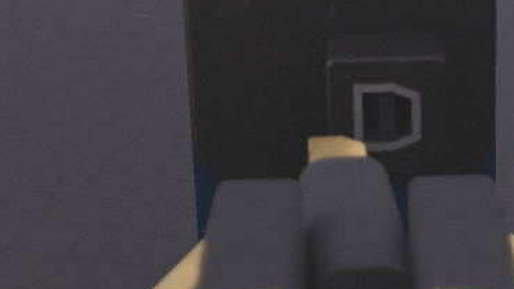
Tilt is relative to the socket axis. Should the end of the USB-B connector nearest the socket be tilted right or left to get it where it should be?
right
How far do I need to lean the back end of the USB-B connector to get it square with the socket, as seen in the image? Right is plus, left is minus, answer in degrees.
-4.6°
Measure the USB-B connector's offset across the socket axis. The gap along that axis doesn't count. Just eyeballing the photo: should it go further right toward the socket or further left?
It should go further right.
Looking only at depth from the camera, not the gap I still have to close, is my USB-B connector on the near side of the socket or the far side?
It's on the near side.
